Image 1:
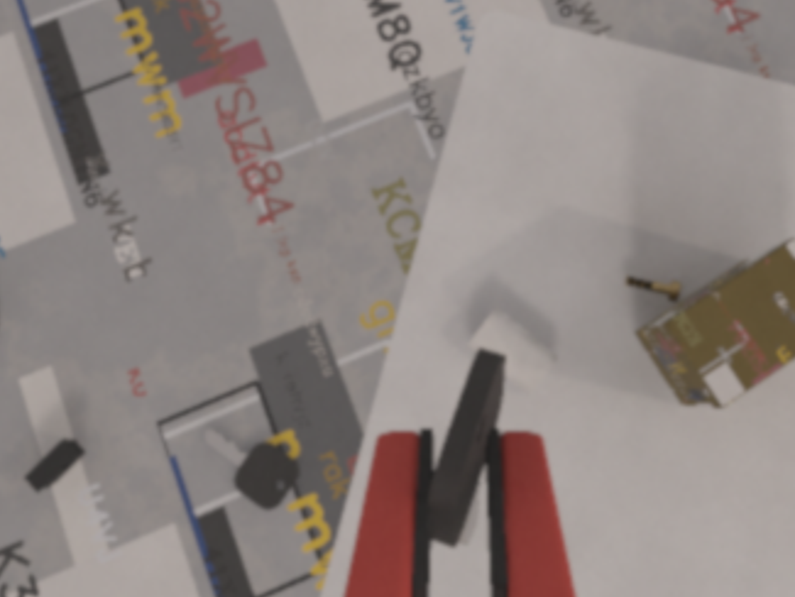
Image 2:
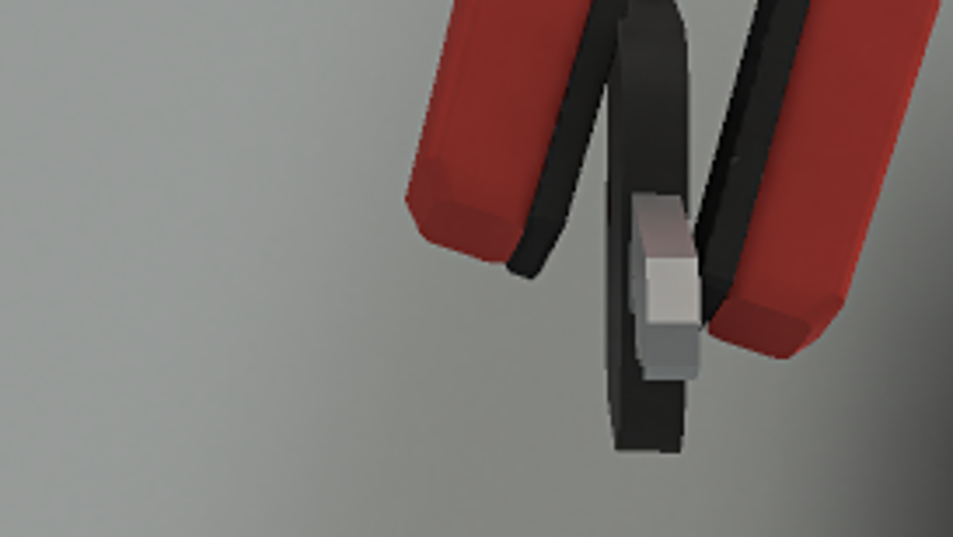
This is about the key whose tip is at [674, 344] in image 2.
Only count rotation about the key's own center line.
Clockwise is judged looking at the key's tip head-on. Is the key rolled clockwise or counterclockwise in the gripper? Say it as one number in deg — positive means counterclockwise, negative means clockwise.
18

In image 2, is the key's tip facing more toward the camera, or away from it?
toward
